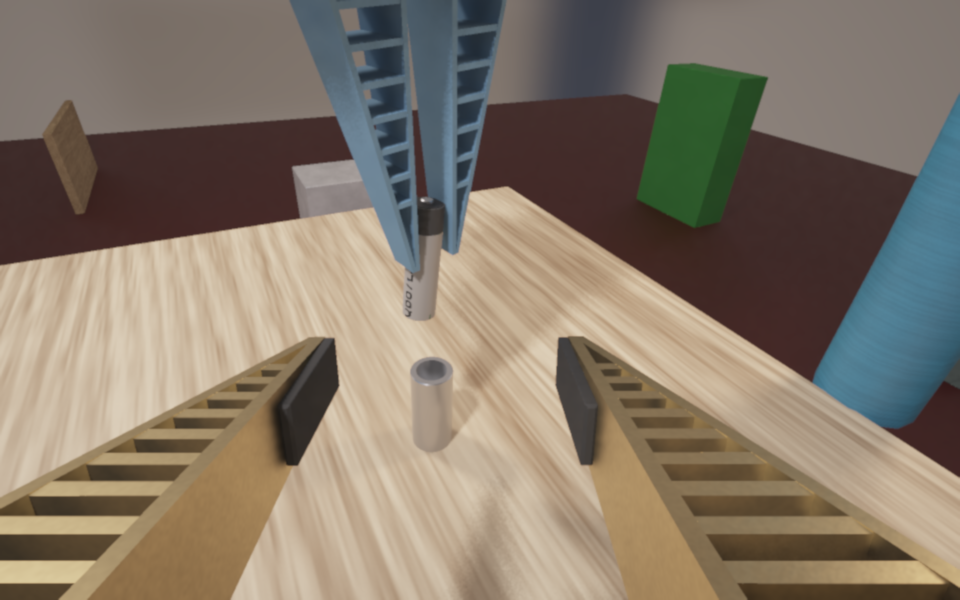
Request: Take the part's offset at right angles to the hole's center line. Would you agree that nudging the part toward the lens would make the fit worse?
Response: Yes
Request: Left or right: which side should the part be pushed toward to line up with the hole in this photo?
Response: right
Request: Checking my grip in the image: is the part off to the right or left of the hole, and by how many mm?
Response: Left, 5 mm
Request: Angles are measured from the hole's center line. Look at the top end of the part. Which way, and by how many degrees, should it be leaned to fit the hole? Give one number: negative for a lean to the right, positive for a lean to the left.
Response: +5°
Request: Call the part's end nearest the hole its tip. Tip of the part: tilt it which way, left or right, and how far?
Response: 5° to the right
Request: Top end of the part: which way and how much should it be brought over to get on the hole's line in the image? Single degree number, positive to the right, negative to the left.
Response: -5°
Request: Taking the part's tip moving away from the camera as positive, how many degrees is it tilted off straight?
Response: -3°
